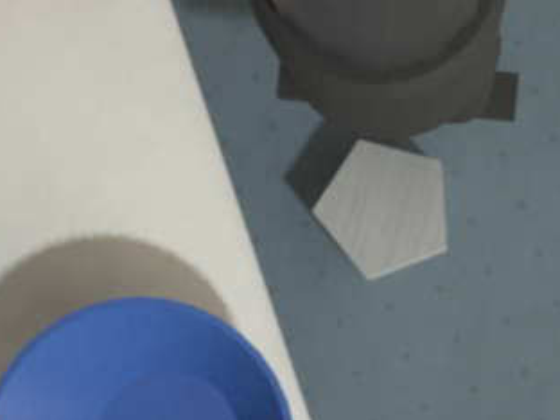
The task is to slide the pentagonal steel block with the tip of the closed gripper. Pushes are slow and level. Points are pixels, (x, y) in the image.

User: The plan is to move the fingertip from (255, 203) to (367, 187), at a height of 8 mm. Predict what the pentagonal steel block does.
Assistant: It slides, and turns clockwise by about 15° (seen from above).

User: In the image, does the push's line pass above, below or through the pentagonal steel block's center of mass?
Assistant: Above it

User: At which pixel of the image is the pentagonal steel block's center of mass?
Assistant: (386, 210)
